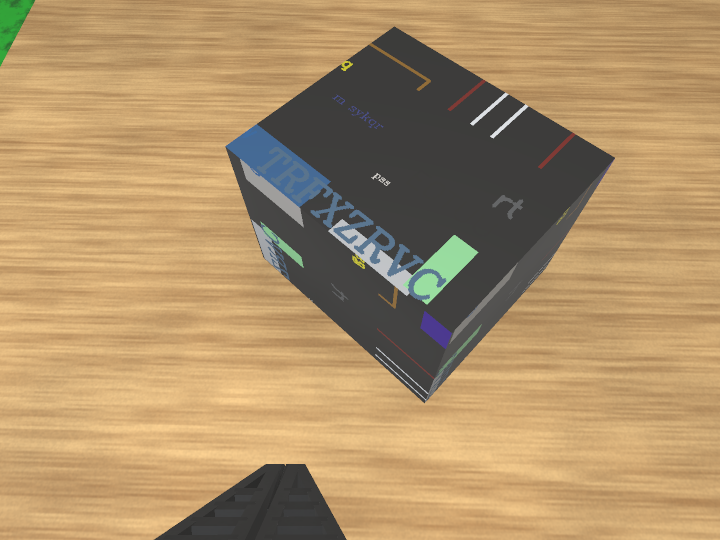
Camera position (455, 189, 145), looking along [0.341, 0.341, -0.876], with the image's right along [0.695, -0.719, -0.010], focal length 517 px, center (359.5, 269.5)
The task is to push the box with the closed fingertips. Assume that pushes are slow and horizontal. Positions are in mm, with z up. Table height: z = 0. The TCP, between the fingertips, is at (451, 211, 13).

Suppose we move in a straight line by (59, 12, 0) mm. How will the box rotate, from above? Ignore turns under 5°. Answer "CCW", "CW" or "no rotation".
CCW

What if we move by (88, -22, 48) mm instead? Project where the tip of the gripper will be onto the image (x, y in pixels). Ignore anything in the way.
(657, 213)

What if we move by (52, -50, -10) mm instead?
(576, 489)

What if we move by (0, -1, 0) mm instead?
(288, 500)
